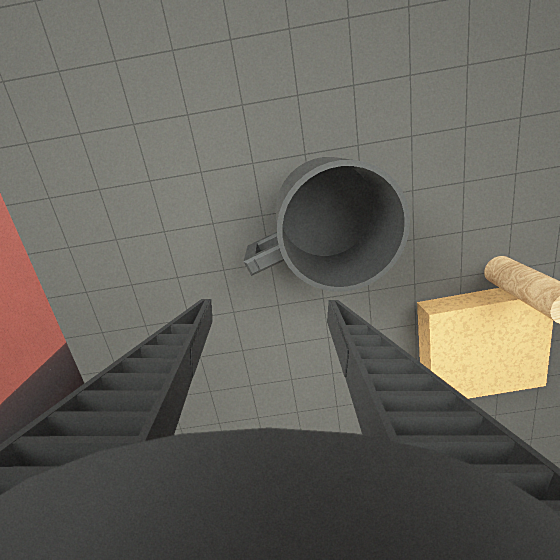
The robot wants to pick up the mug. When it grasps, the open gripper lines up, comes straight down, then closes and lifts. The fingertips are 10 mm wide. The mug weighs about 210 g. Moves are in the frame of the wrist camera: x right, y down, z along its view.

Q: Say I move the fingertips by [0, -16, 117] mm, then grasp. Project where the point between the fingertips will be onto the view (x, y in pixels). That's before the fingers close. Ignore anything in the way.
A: [275, 275]

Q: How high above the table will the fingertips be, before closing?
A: 51 mm

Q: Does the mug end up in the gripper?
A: No
